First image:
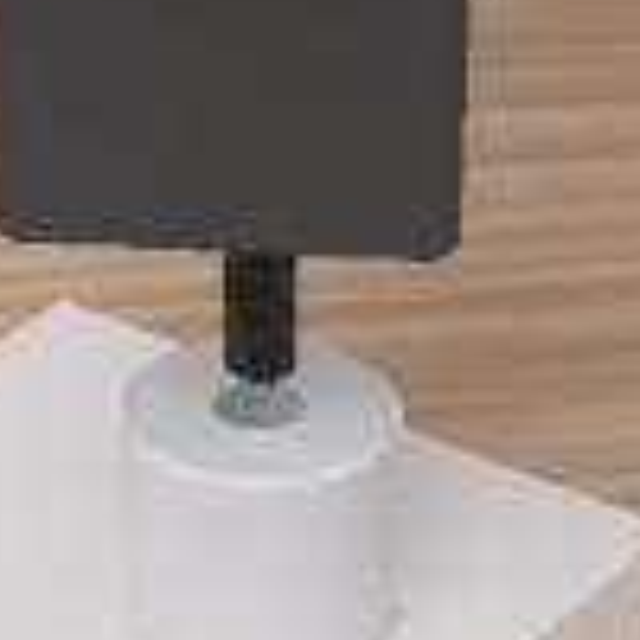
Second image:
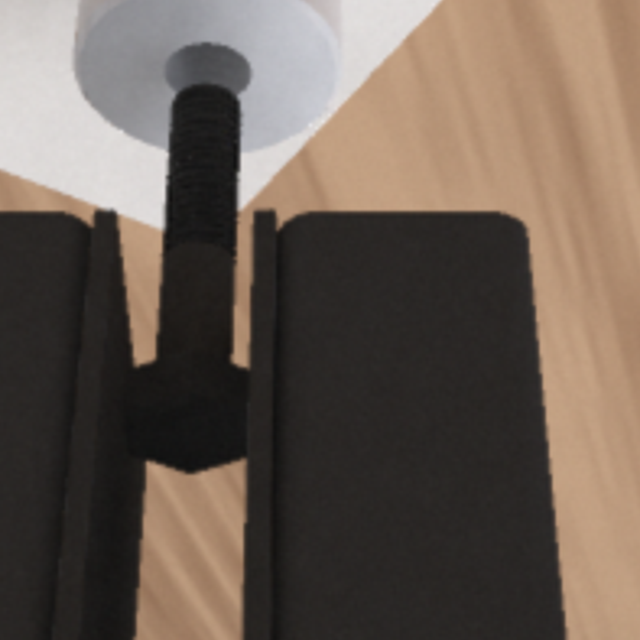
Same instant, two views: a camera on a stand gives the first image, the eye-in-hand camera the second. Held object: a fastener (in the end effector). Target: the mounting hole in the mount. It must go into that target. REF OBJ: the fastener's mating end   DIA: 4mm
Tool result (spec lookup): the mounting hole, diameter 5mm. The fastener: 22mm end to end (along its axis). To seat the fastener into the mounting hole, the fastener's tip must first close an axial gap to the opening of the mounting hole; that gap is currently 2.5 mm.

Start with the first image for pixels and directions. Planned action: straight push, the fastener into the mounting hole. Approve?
Yes. It's lined up and straight, so guide it straight in.
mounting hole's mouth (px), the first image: (259, 405)
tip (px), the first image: (260, 366)
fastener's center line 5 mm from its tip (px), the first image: (260, 283)
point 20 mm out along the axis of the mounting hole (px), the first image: (259, 68)
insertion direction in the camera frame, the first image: [-0.07, 0.79, 0.61]
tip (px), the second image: (206, 105)
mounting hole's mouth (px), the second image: (207, 73)
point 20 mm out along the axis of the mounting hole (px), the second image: (192, 369)
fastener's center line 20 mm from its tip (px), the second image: (191, 411)
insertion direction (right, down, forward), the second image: [0.00, -0.72, 0.70]
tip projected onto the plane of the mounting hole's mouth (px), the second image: (208, 72)
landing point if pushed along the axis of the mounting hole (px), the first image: (260, 406)
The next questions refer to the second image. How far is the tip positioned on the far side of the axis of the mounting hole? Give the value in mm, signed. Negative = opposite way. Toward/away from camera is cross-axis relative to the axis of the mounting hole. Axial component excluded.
-0.1
